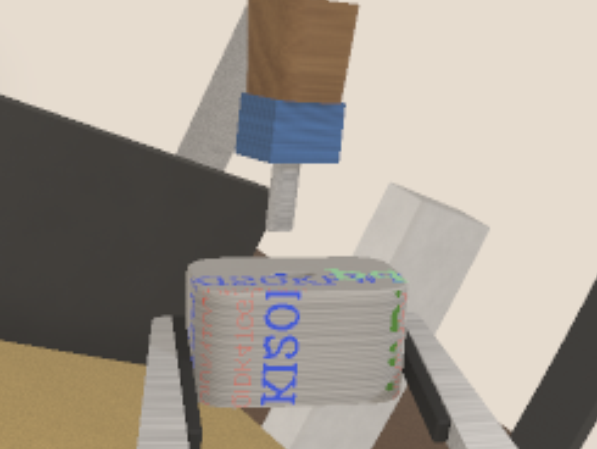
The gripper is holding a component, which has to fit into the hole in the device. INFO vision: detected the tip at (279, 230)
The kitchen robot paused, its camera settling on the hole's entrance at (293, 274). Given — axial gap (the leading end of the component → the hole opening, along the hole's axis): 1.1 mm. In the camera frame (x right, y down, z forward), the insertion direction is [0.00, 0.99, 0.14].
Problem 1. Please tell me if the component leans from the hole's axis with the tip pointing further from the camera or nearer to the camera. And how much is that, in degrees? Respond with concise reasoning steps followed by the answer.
If it were straight, the component would be seen about 78° from end-on
It's seen about 79° from end-on
Its back end leans 79 - 78 = 1° further from the camera, so its tip points nearer to the camera
Answer: 1° nearer
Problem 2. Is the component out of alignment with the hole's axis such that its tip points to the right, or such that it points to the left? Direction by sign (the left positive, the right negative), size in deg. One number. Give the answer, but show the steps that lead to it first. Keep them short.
Tip at (279, 230)
30 mm back along its center line: (297, 66)
If it were straight, that would be at (283, 65)
The difference has a component of 14.0 px to the right
At about 5.55 px/mm, that's 14.0 / 5.55 = 2.5 mm
Its back end leans asin(2.5 / 30) = 5° that way, so its tip points to the left
Answer: 5
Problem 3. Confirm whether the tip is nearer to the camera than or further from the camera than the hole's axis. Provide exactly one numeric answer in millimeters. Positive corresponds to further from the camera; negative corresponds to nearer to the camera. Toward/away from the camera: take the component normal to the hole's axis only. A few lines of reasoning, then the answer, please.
Tip at (279, 230), hole at (293, 274)
Gap along the axis ≈ 1.1 mm
Pushed straight in, it lands at (278, 236)
Its miss has a component of 37.5 px further from the camera
Scale that way ≈ 1.37 px/mm
Offset = 37.5 / 1.37 = 27.4 mm
Answer: 27.4
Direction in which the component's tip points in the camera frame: [-0.09, 0.99, 0.14]
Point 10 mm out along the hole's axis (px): (295, 212)
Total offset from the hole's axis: 27.5 mm
